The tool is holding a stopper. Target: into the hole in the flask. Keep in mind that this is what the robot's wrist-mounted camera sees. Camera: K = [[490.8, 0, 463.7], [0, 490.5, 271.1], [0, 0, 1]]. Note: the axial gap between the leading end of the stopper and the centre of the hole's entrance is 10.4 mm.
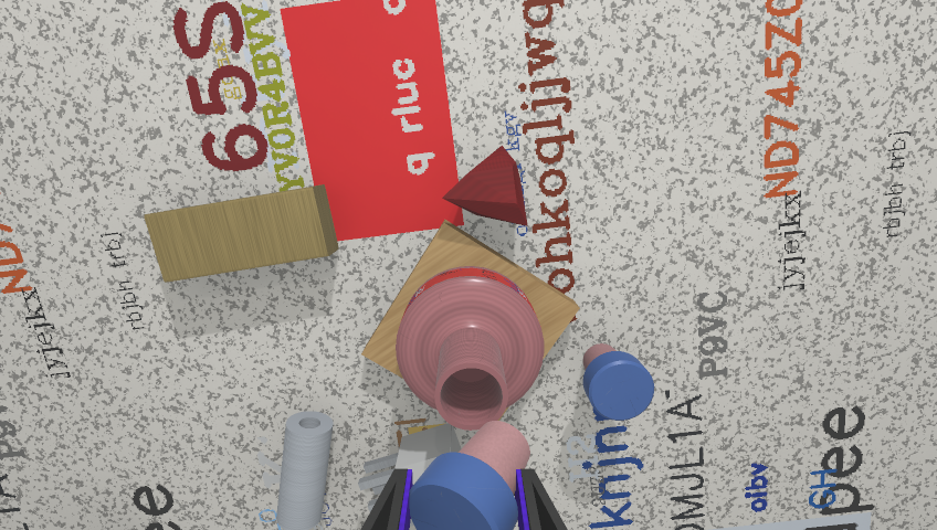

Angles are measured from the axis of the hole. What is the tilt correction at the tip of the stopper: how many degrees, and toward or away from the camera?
6.8° away from the camera

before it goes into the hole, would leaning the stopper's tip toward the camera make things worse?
yes
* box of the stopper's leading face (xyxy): [479, 420, 530, 468]
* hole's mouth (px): (471,397)

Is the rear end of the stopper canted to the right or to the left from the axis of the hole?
left

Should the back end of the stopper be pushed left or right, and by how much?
Right, 28.9°
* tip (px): (504,444)
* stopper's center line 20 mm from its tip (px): (472,493)
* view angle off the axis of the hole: 27.3°
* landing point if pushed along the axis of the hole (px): (501,425)
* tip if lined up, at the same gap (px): (471,414)
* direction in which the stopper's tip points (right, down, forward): [0.47, -0.34, 0.81]

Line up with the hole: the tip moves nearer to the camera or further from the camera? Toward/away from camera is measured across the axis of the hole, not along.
nearer

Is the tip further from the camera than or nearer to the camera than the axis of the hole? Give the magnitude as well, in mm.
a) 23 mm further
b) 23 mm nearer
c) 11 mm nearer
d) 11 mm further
d
